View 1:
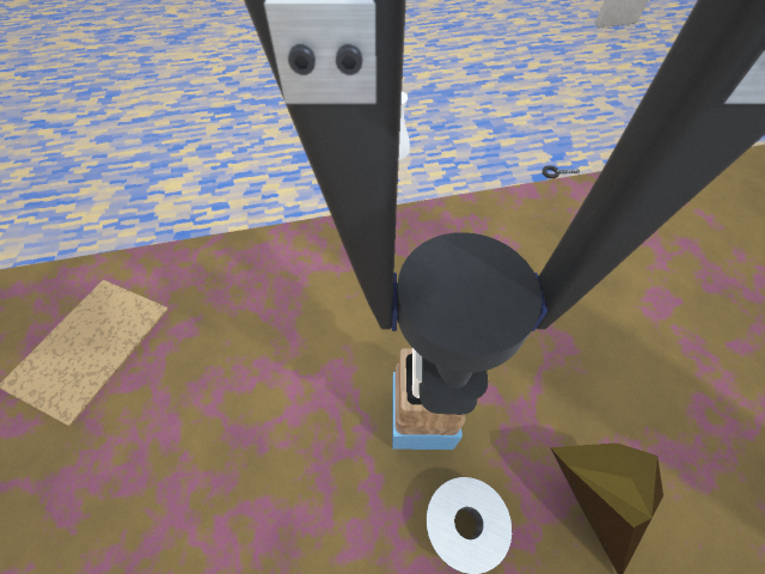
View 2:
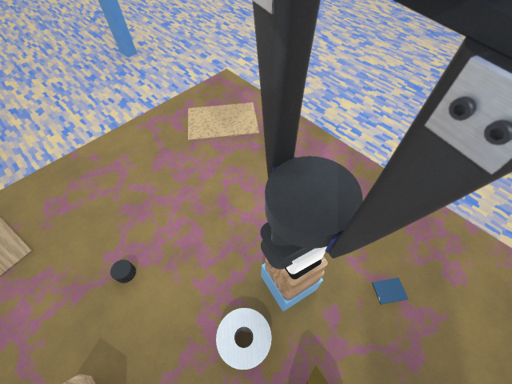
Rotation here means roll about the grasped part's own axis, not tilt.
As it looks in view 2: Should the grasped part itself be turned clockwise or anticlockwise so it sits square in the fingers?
Anticlockwise
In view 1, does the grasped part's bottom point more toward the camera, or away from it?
Away
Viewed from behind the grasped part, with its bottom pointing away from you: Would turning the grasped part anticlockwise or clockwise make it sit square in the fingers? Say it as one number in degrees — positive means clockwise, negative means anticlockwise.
-3
